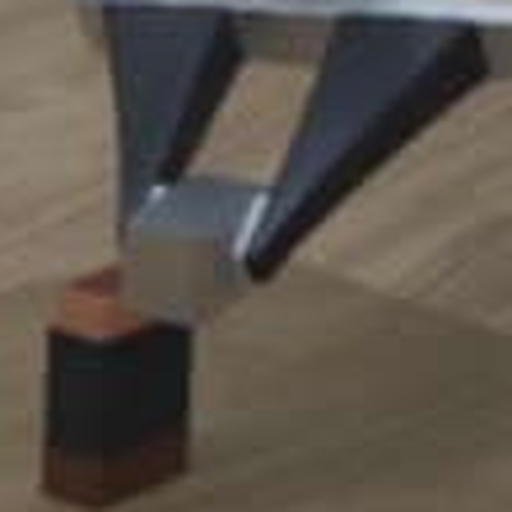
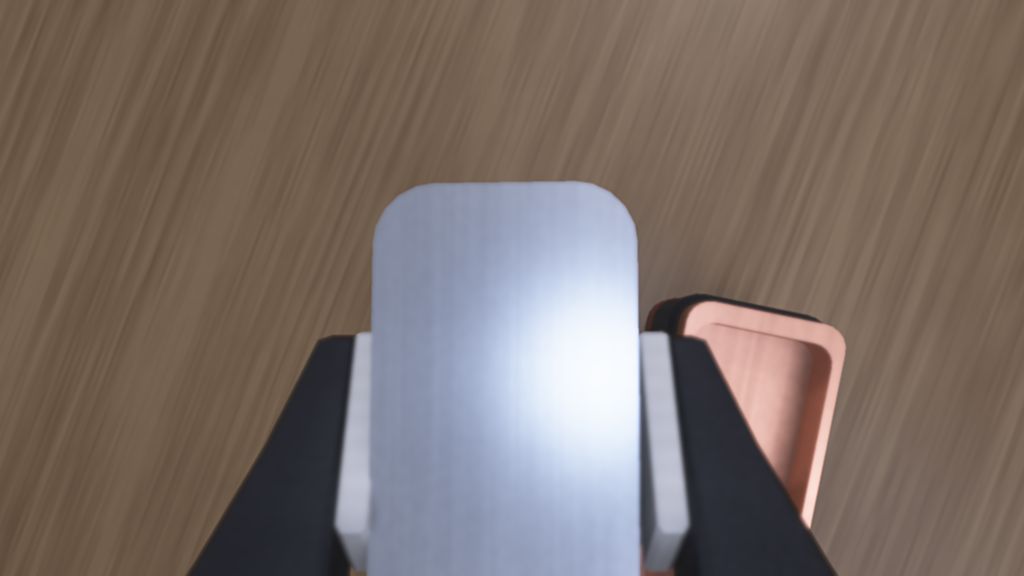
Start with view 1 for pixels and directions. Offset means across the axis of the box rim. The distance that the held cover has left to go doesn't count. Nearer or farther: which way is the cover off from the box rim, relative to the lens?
Nearer
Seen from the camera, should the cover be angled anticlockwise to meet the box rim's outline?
No
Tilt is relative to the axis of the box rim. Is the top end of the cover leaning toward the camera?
Yes
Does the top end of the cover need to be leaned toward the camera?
No
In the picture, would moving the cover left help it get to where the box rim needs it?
Yes
